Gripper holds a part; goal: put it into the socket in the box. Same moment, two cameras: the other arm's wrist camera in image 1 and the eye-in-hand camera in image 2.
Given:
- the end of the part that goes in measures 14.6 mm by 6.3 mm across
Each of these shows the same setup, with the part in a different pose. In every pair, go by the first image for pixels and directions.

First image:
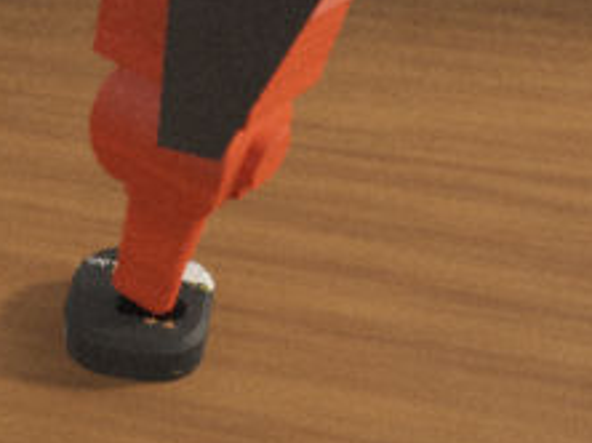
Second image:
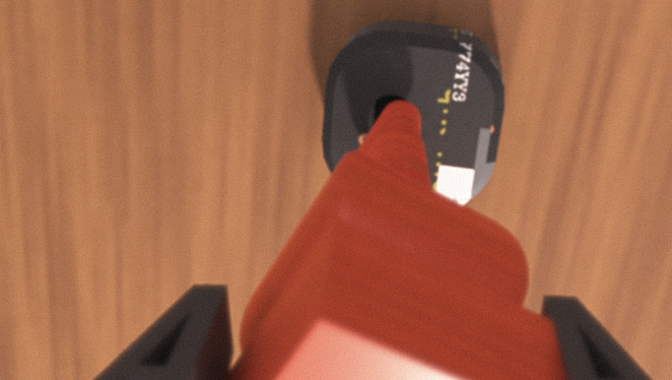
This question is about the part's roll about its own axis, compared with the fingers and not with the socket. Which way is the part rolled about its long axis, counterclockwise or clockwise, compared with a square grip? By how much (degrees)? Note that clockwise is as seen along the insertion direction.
clockwise, 29 deg
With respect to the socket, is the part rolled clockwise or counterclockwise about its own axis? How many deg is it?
clockwise, 25 deg
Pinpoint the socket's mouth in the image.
(149, 305)

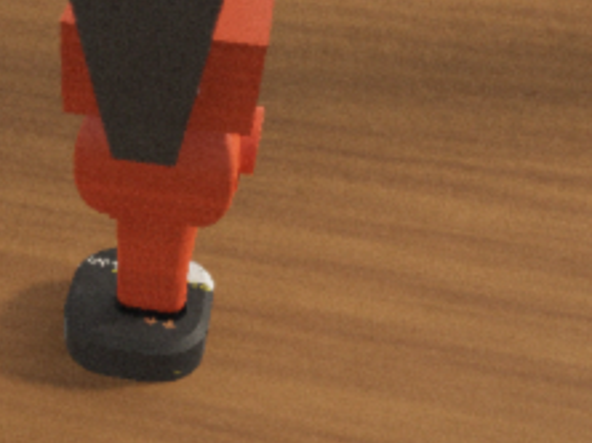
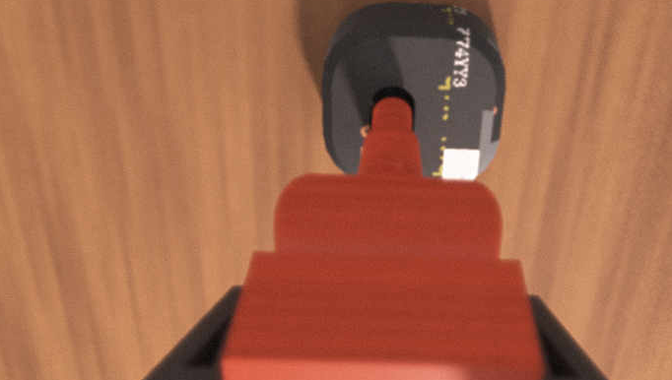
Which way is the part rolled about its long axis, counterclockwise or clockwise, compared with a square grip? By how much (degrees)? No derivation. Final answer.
0 deg
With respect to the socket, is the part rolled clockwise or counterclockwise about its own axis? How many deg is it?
0 deg
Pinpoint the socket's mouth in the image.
(149, 305)
